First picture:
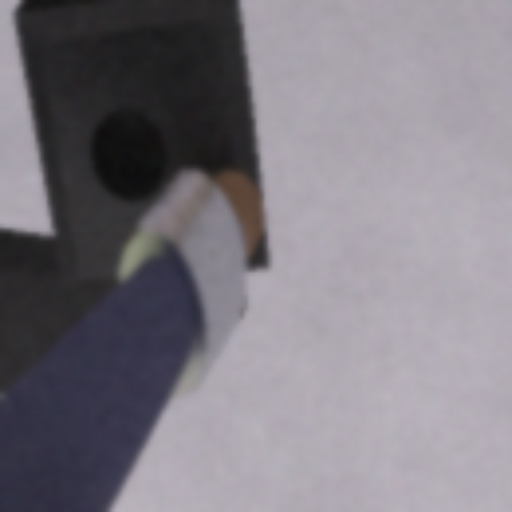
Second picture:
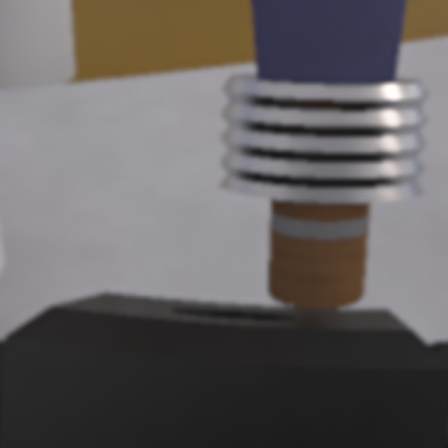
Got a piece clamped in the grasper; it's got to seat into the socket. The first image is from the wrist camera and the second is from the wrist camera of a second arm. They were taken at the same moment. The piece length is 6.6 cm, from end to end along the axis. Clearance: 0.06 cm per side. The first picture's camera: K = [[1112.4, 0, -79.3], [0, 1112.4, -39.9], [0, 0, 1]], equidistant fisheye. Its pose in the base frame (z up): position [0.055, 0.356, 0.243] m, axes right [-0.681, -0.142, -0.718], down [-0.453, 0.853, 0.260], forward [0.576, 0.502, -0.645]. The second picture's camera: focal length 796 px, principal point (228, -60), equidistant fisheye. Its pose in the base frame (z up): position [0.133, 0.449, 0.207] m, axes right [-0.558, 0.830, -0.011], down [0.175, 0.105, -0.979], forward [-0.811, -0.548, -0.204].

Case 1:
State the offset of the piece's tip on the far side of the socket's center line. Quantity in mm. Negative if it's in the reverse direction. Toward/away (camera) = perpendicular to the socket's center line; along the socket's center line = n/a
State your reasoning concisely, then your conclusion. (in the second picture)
The second picture: tip at (315, 296), socket at (233, 314)
The first picture: tip at (235, 209), socket at (128, 156)
Let g be the gap along the axis, d the offset away from the second picture's camera, and s the offset to the right in the second picture
s ≈ 6.6 mm
In the second picture it looks 2.0 mm out along the axis: 0.99 g + 0.1 d - 0.01 s = 2.0
In the first picture it looks 11.0 mm across the axis (right is positive): 0.95 d + 0.31 s = 11.0
Solving: g = 1.1 mm, d = 9.4 mm
Answer: 9.4
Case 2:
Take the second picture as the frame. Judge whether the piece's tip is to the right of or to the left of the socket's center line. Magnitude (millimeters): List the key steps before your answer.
Tip at (315, 296), socket at (233, 314)
Gap along the axis ≈ 1.1 mm
Pushed straight in, it lands at (314, 307)
Its miss has a component of 80.8 px right
Scale that way ≈ 12.19 px/mm
Offset = 80.8 / 12.19 = 6.6 mm
Answer: right, 6.6 mm
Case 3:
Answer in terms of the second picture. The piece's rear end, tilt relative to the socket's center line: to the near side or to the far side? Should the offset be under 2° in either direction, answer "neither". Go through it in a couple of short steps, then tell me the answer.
If it were straight, the piece would be seen about 86° from end-on
It's seen about 67° from end-on
Its rear end leans 86 - 67 = 19° to the near side, so its tip points to the far side
Answer: near side
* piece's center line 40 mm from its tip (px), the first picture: (50, 472)
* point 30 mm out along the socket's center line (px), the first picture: (99, 322)
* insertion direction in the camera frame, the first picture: [0.24, -0.23, 0.94]
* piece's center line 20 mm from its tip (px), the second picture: (326, 74)
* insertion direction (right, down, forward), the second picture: [-0.06, 0.93, -0.36]
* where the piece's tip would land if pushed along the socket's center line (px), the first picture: (235, 204)
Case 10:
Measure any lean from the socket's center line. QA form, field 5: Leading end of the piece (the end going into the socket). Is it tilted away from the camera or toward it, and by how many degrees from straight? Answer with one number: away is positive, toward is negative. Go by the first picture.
-3°
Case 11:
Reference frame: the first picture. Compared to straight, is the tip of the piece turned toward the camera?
Yes
